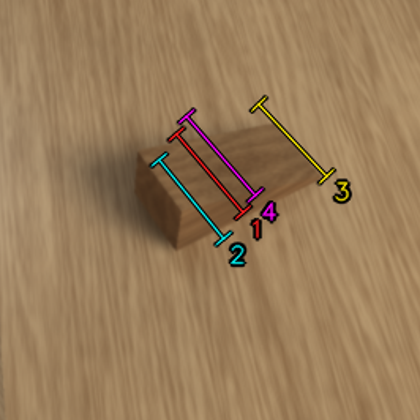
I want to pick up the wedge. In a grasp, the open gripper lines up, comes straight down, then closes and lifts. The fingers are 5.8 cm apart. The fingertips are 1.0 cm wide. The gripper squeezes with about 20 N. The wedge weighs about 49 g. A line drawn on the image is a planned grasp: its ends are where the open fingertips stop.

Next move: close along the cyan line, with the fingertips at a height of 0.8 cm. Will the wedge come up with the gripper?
Yes.
